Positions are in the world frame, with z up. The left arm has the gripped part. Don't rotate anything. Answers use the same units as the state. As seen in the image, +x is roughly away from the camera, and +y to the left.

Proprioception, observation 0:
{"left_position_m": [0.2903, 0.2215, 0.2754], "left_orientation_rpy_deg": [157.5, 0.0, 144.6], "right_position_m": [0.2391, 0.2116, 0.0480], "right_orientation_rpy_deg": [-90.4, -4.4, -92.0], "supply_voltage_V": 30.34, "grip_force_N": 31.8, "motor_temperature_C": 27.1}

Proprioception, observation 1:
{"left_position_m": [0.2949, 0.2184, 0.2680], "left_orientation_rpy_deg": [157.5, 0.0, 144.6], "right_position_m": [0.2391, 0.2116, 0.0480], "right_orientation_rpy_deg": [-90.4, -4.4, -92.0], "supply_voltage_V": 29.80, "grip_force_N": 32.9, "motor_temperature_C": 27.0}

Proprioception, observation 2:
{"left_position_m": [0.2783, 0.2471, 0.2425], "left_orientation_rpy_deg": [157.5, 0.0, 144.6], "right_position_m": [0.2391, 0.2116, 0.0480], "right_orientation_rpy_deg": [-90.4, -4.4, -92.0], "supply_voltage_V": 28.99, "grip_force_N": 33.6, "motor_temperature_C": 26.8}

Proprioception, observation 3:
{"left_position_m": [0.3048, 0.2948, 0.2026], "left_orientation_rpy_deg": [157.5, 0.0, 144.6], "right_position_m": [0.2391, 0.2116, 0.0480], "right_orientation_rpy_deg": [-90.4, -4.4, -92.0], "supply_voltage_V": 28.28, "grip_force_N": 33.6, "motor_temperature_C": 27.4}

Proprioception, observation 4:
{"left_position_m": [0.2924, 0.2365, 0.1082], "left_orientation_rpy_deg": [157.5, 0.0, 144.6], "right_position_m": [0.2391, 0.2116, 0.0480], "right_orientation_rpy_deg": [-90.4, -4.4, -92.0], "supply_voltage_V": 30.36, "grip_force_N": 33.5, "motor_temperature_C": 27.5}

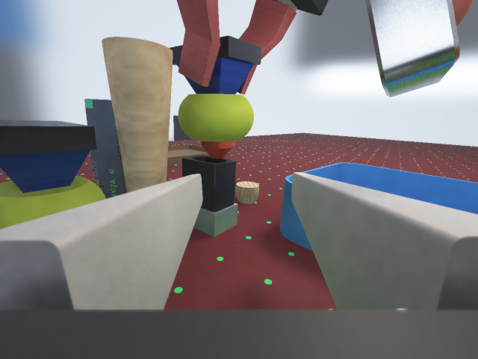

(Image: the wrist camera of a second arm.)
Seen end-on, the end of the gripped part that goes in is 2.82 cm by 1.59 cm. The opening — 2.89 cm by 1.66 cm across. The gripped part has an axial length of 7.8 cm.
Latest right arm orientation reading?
[-90.4, -4.4, -92.0]
